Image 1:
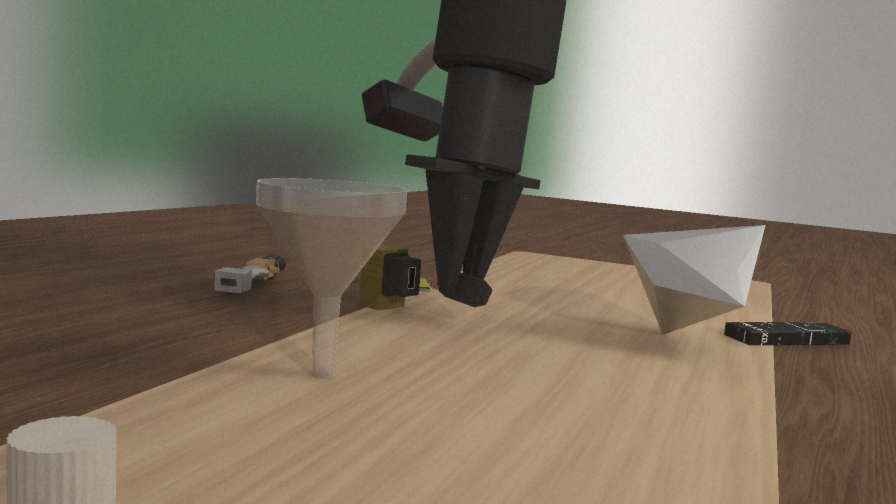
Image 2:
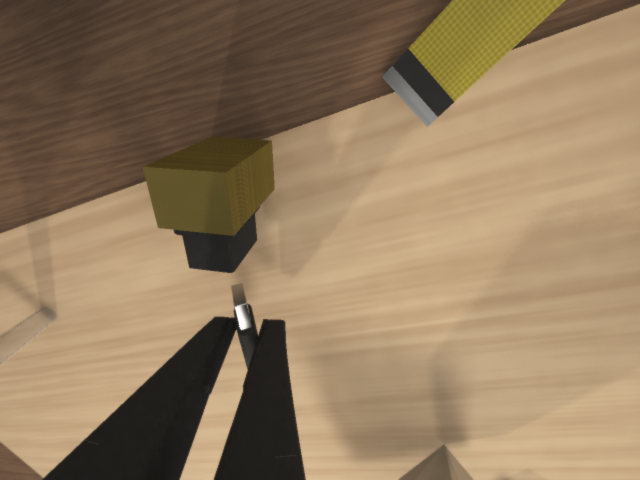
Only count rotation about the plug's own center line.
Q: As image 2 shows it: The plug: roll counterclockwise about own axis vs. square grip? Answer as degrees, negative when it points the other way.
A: 22.4
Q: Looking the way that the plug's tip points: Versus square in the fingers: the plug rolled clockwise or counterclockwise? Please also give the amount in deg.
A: Clockwise, 22.4°
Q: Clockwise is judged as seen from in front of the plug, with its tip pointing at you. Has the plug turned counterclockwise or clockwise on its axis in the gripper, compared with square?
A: Counterclockwise
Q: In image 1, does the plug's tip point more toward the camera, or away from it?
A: Away
